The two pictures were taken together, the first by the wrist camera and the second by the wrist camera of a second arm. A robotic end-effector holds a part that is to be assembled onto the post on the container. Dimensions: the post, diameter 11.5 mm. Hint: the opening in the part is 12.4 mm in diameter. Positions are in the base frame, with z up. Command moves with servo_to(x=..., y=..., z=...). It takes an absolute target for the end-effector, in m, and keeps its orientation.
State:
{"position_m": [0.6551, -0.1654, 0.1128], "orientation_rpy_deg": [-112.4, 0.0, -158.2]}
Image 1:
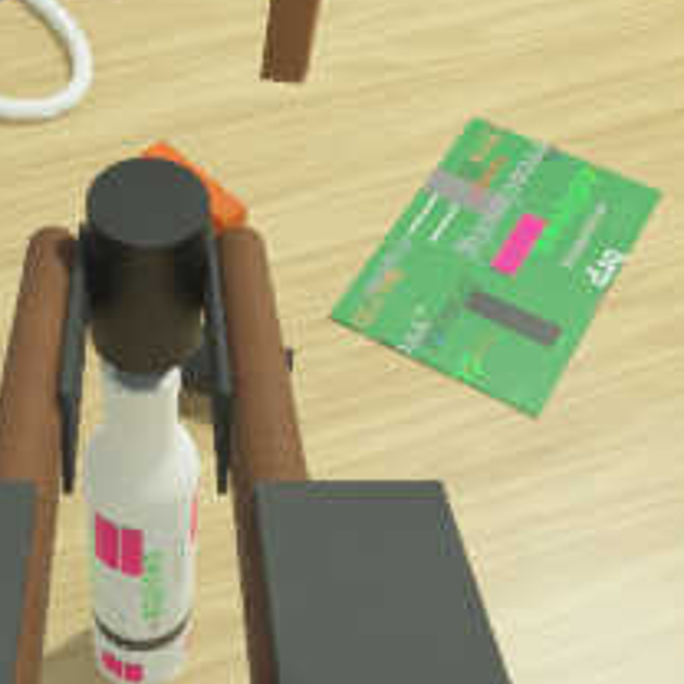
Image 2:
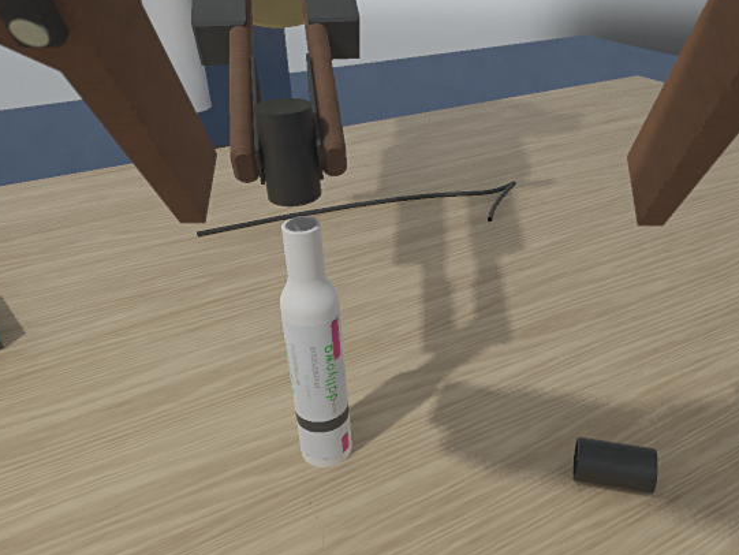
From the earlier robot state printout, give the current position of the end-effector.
[0.6551, -0.1654, 0.1128]
